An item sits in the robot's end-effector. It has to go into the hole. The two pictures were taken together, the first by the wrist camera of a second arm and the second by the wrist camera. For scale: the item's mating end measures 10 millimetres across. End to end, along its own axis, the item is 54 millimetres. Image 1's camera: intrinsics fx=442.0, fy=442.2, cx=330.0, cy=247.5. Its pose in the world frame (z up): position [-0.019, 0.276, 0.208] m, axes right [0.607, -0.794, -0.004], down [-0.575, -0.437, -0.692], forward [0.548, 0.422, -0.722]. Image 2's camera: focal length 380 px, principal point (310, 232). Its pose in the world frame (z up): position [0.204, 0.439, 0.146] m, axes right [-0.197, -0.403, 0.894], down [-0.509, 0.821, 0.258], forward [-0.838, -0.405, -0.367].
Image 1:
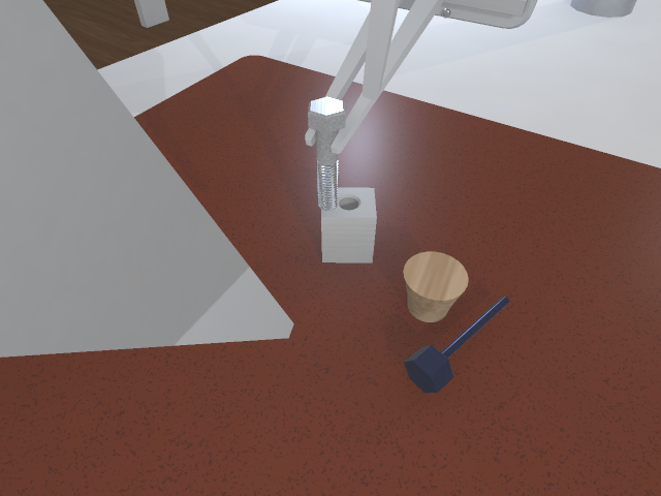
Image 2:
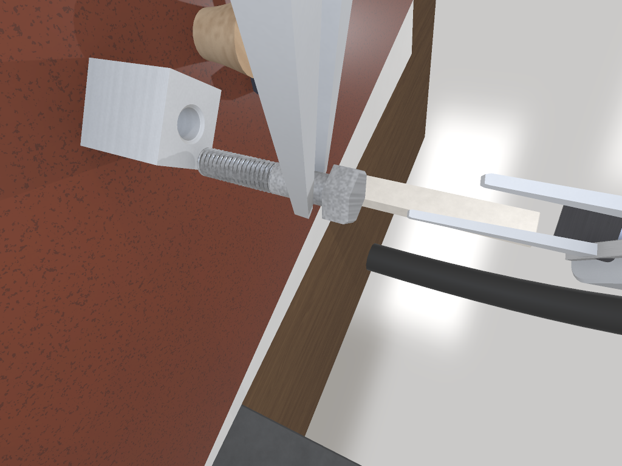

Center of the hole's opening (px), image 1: (348, 202)
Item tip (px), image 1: (327, 204)
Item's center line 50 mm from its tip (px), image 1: (326, 115)
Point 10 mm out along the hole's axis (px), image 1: (349, 186)
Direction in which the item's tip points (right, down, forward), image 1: [0.00, 0.69, 0.72]
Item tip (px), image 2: (206, 161)
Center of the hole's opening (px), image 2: (191, 124)
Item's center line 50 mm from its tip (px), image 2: (343, 194)
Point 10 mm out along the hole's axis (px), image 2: (216, 129)
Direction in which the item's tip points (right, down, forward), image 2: [-0.89, -0.26, 0.37]
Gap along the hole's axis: 3.2 mm
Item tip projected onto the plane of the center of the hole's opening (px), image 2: (198, 159)
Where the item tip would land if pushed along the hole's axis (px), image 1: (327, 209)
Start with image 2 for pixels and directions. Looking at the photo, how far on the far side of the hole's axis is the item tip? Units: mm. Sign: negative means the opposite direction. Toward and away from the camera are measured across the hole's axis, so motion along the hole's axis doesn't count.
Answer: 6.1
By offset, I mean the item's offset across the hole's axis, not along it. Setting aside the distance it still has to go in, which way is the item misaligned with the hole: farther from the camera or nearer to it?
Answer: Farther
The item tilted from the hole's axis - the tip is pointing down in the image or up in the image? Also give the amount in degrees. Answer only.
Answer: 0 deg
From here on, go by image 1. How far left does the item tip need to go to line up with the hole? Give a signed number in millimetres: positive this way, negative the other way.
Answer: -10.7
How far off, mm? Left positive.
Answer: 10.7 mm
